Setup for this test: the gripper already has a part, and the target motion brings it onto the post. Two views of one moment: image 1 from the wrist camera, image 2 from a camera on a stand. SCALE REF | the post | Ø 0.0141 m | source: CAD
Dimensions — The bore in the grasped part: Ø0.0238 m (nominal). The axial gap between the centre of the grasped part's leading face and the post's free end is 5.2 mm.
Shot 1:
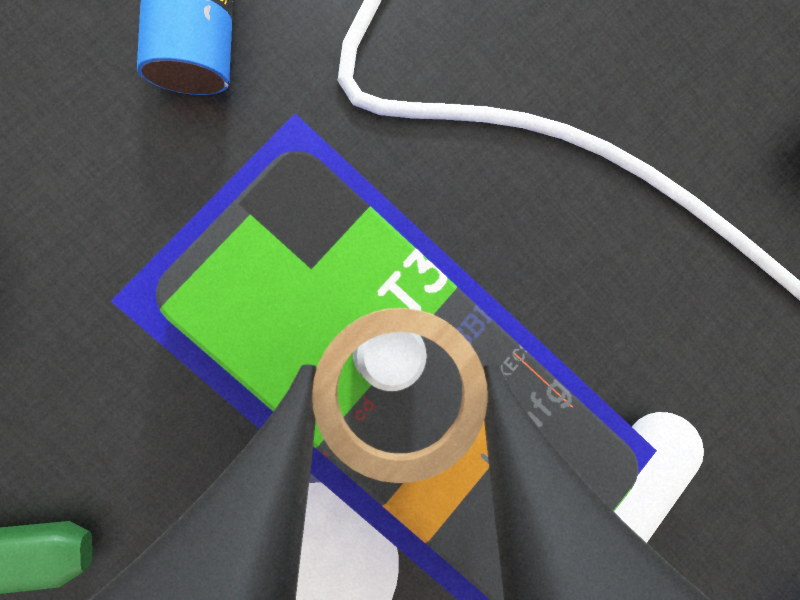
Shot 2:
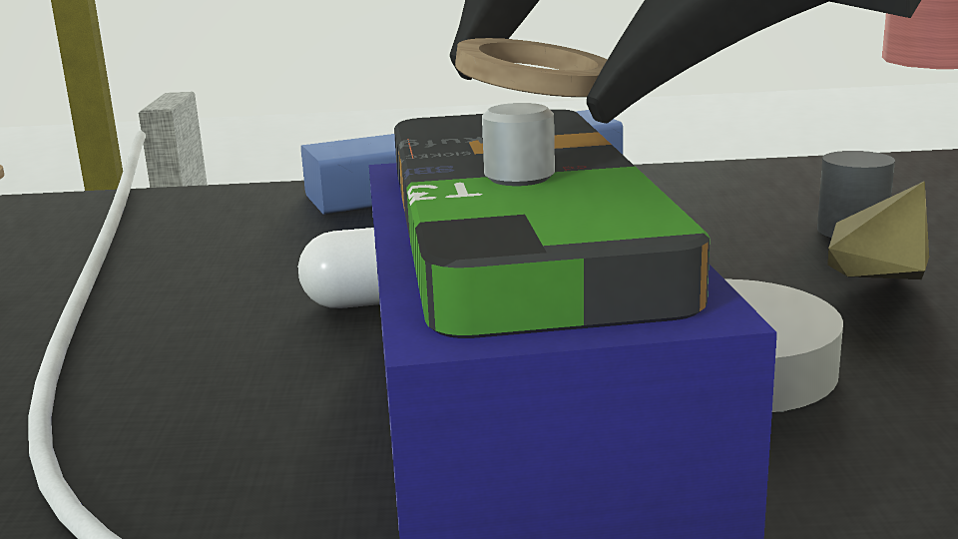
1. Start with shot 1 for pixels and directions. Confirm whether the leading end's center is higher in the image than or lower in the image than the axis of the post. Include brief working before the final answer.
Leading end at (399, 392), post at (392, 356)
Gap along the axis ≈ 5.2 mm
Pushed straight on, it lands at (395, 389)
Its miss has a component of 32.8 px toward the bottom of the picture
Scale that way ≈ 5.03 px/mm
Offset = 32.8 / 5.03 = 6.5 mm
So: lower
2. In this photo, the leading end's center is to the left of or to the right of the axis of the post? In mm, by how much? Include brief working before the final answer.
Leading end at (399, 392), post at (392, 356)
Gap along the axis ≈ 5.2 mm
Pushed straight on, it lands at (395, 389)
Its miss has a component of 3.0 px to the right
Scale that way ≈ 4.96 px/mm
Offset = 3.0 / 4.96 = 0.6 mm
So: right, 0.6 mm
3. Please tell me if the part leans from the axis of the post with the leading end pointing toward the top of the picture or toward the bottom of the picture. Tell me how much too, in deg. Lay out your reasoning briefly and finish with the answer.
Leading end at (399, 392)
10 mm back along its center line: (399, 403)
If it were straight, that would be at (408, 398)
The difference has a component of 4.9 px toward the bottom of the picture
At about 5.8 px/mm, that's 4.9 / 5.8 = 0.8 mm
Its rear end leans asin(0.8 / 10) = 5° that way, so its leading end points toward the top of the picture
So: up, 5°
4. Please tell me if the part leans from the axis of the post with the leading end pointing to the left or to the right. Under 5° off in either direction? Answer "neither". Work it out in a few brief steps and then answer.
Leading end at (399, 392)
10 mm back along its center line: (399, 403)
If it were straight, that would be at (408, 398)
The difference has a component of 8.8 px to the left
At about 5.69 px/mm, that's 8.8 / 5.69 = 1.5 mm
Its rear end leans asin(1.5 / 10) = 9° that way, so its leading end points to the right
So: right
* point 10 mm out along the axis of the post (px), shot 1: (400, 359)
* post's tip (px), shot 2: (517, 108)
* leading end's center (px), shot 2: (535, 76)
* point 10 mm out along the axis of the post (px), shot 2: (516, 57)
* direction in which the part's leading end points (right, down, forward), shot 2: [-0.13, 0.92, 0.37]
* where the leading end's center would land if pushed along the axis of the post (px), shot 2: (535, 102)
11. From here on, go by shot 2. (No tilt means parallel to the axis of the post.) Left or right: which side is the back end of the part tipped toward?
Right
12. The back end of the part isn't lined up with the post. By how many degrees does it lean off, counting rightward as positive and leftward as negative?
+10°
